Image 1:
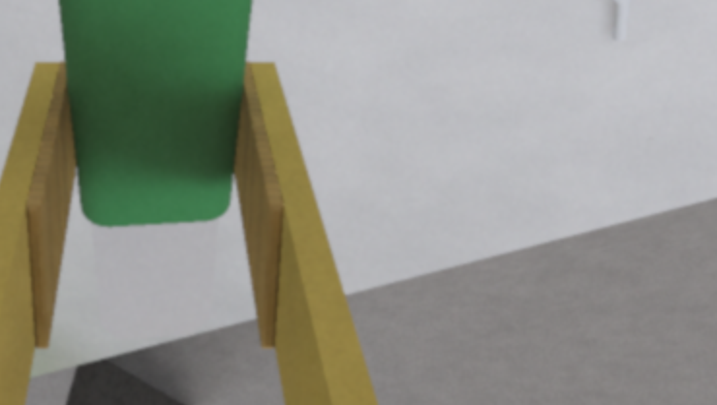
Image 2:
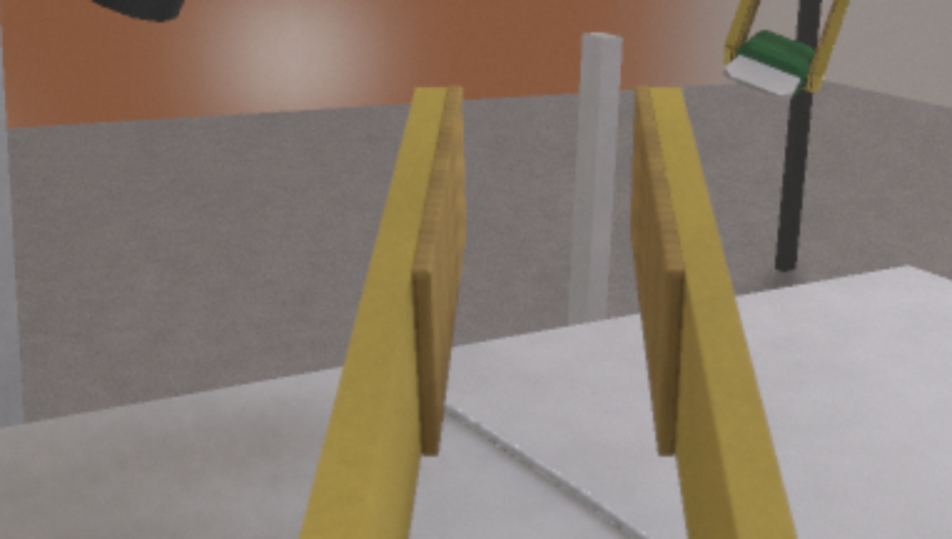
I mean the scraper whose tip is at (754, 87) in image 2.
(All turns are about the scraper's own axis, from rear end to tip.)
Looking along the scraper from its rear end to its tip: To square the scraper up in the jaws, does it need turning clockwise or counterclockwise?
Clockwise

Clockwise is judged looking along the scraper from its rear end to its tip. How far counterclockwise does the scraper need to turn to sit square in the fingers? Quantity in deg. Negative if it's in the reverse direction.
-4

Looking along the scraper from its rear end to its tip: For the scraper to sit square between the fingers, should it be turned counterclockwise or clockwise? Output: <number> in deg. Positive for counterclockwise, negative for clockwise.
-4
